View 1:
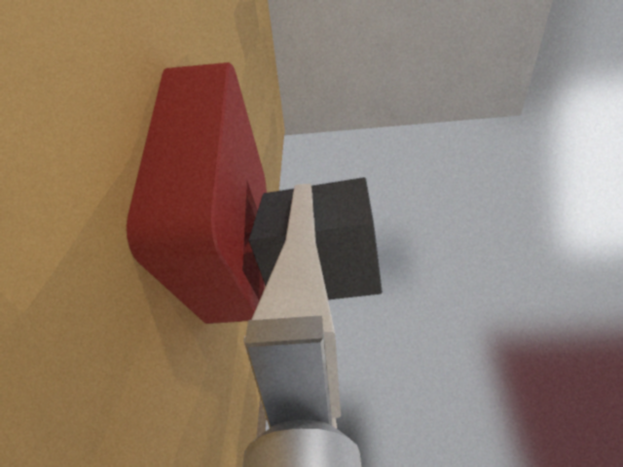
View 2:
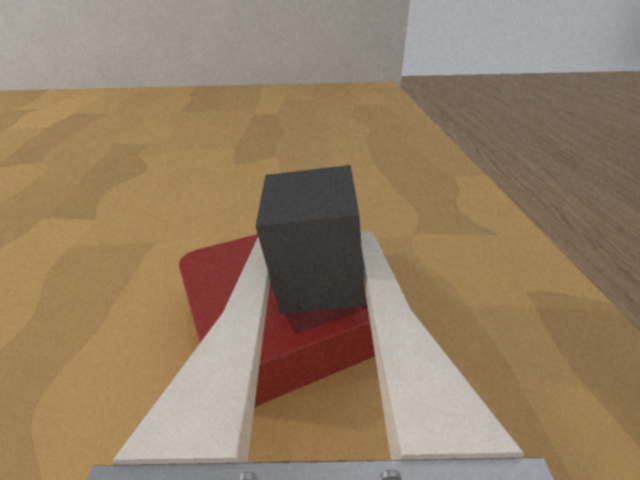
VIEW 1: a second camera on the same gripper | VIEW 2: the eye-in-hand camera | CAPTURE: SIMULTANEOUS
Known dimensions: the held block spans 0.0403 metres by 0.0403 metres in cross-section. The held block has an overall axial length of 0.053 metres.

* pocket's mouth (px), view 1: (255, 246)
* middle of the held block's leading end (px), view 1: (266, 248)
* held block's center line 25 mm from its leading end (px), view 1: (316, 241)
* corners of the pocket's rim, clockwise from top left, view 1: (247, 185), (264, 231), (262, 303), (243, 268)
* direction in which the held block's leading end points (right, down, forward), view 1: [-0.98, 0.14, 0.15]
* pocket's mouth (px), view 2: (320, 287)
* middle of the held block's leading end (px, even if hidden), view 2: (321, 280)
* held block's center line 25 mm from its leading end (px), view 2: (315, 242)
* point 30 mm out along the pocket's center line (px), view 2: (320, 240)
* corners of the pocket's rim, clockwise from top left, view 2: (267, 274), (338, 253), (378, 301), (298, 330)
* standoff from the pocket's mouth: 6 mm
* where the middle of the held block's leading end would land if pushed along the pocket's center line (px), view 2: (321, 289)
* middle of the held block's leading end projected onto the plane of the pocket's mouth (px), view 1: (255, 249)
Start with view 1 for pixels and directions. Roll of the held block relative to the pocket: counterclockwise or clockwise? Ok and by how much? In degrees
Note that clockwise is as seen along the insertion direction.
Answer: 25° clockwise
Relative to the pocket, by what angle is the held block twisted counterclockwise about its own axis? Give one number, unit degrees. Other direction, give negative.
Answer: -25
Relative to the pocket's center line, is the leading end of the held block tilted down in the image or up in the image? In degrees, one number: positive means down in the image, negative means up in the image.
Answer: 3
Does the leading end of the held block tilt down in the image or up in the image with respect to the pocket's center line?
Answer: down
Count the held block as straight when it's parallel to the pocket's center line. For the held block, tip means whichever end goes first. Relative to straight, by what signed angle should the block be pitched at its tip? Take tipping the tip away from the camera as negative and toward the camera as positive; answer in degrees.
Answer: +6°
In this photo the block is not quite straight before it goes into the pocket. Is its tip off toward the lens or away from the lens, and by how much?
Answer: Away from the lens, 6°
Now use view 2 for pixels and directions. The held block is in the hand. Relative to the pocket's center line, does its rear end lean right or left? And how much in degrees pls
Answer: 7° left
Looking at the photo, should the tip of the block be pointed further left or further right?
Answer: It should be pointed further left.
